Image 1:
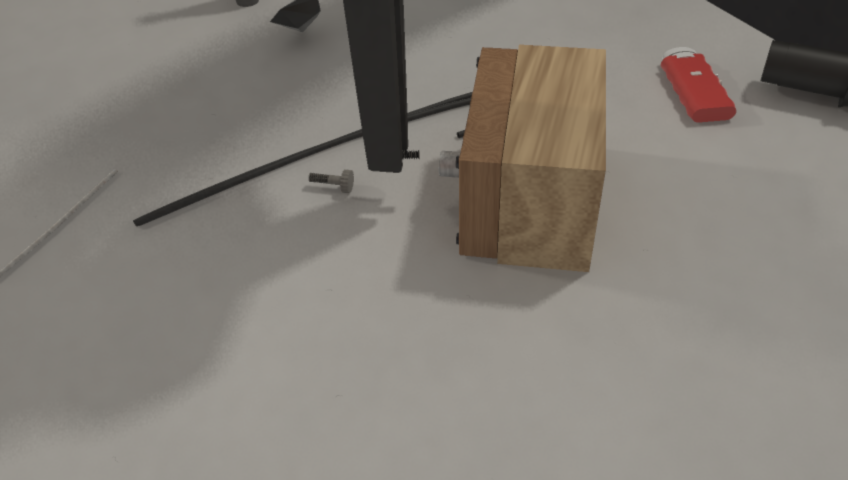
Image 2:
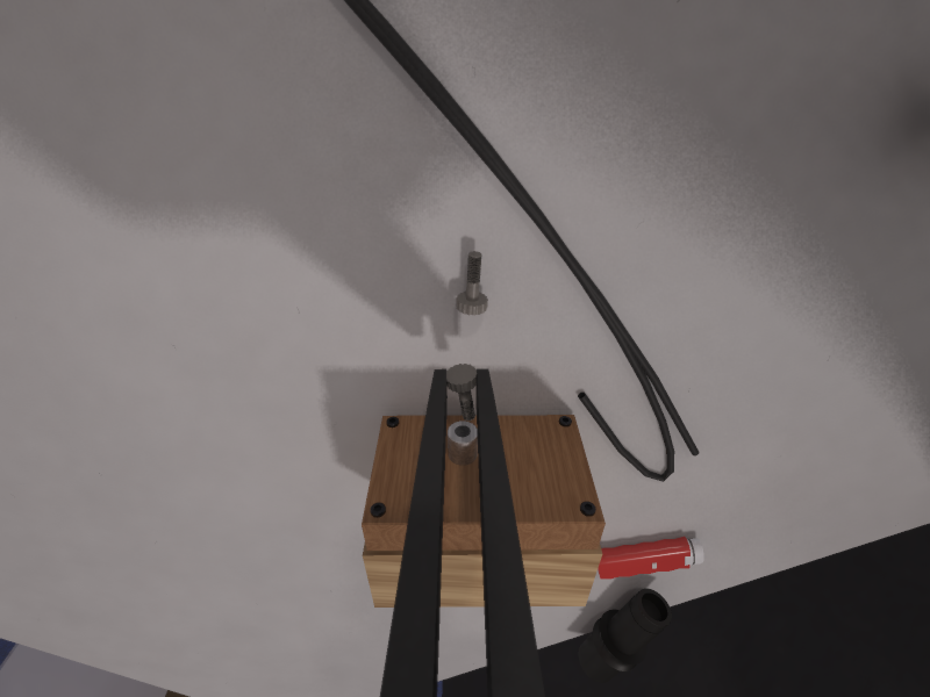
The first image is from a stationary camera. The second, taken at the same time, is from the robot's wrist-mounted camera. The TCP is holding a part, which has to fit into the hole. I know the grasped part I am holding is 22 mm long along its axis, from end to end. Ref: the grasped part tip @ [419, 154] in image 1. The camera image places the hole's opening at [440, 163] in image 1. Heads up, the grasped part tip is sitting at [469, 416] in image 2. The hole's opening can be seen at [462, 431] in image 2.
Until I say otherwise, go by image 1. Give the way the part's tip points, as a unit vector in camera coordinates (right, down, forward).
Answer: [1.00, -0.01, -0.02]
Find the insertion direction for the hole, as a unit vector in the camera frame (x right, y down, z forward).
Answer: [0.99, 0.09, -0.13]
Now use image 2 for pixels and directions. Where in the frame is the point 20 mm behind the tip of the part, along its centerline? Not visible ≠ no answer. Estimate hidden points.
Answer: [461, 378]
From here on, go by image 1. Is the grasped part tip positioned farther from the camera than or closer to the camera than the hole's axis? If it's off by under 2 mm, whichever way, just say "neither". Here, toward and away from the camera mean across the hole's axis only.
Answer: neither
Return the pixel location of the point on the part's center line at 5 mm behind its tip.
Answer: [409, 154]
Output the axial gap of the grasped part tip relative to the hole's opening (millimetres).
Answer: 10.5 mm
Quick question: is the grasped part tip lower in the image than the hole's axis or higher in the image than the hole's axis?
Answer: Higher
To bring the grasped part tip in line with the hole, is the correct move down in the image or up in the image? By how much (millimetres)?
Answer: Down, 3.4 mm
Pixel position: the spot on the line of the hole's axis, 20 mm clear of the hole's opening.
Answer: [399, 160]
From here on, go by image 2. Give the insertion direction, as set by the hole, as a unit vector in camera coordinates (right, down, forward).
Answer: [0.00, 0.81, 0.59]
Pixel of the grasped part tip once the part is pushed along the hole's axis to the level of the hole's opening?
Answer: [469, 435]
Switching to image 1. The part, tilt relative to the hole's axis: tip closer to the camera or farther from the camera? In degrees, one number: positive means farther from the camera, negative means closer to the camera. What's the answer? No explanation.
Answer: +7
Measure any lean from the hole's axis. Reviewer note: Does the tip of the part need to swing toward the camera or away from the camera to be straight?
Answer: The tip needs to swing 7° toward the camera.
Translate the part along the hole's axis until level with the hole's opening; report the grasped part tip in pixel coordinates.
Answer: [441, 156]
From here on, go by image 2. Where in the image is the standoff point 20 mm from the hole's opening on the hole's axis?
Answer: [462, 394]
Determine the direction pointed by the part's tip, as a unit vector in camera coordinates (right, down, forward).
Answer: [0.14, 0.79, 0.59]
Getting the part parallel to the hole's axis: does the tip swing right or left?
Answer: Left
